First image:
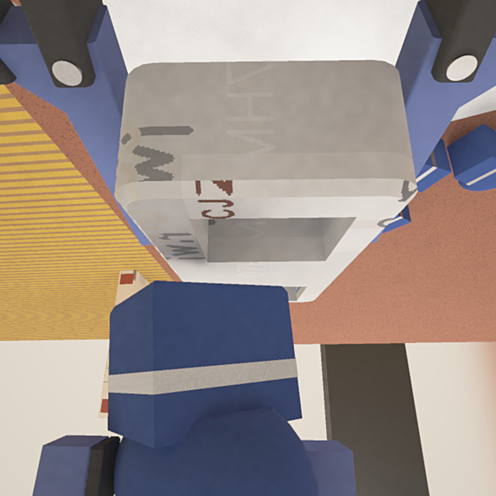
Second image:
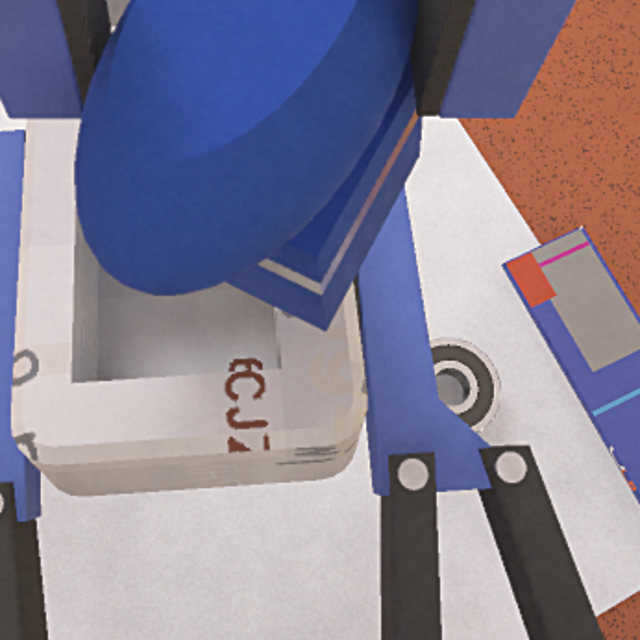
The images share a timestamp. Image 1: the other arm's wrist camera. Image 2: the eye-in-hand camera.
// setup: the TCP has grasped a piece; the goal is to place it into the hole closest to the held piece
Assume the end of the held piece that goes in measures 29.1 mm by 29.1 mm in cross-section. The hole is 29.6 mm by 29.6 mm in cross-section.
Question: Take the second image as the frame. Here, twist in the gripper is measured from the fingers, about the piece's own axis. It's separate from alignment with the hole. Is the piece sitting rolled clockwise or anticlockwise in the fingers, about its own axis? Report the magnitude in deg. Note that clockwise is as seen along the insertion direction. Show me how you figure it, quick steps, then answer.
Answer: Across its leading end, its midline runs from (198, 164) to (370, 242)
Square in the fingers, that would run from (185, 207) to (379, 197)
So it's rolled about 30° clockwise
=> 30° clockwise
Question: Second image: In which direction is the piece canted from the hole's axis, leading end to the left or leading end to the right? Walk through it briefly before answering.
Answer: Leading end at (281, 202)
30 mm back along its center line: (261, 88)
If it were straight, that would be at (281, 87)
The difference has a component of 19.5 px to the left
At about 8.58 px/mm, that's 19.5 / 8.58 = 2.3 mm
Its tail end leans asin(2.3 / 30) = 4° that way, so its leading end points to the right
=> Right
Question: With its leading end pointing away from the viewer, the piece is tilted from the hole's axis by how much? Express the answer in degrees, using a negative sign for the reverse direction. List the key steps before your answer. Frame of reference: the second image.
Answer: Leading end at (281, 202)
30 mm back along its center line: (261, 88)
If it were straight, that would be at (281, 87)
The difference has a component of 2.0 px away from the viewer
At about 7.24 px/mm, that's 2.0 / 7.24 = 0.3 mm
Its tail end leans asin(0.3 / 30) = 1° that way, so its leading end points toward the viewer
=> -1
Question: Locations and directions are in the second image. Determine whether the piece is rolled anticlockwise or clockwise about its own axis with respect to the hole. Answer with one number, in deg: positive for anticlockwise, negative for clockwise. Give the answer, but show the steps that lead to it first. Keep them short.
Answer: Across its leading end, its midline runs from (198, 164) to (370, 242)
Matched to the hole, that would run from (185, 212) to (379, 192)
So it's rolled about 33° clockwise
=> -33
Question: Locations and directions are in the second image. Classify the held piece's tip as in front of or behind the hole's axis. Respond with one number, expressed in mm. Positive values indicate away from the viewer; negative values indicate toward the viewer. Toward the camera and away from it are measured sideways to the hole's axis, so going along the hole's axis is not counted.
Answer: 5.1
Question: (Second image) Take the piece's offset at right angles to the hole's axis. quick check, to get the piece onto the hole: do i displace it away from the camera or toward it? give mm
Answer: toward the camera, 5.1 mm
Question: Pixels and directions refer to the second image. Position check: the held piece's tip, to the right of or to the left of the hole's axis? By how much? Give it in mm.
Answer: 16.8 mm right
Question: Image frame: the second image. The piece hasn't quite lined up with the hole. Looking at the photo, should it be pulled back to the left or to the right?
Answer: It should be pulled back to the left.
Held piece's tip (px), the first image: (194, 296)
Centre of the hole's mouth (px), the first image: (269, 243)
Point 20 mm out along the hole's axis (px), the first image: (271, 340)
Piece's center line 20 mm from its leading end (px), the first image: (198, 393)
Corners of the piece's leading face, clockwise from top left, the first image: (113, 307), (154, 280), (282, 285), (219, 307)
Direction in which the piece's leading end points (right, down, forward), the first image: [-0.09, -0.95, 0.29]
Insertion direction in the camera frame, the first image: [-0.01, -0.96, 0.30]
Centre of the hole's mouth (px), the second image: (173, 277)
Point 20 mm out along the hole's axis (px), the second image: (159, 218)
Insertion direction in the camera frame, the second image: [0.04, 0.51, 0.86]
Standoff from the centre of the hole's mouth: 10.2 mm
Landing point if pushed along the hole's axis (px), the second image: (281, 232)
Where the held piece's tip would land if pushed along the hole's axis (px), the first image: (195, 252)
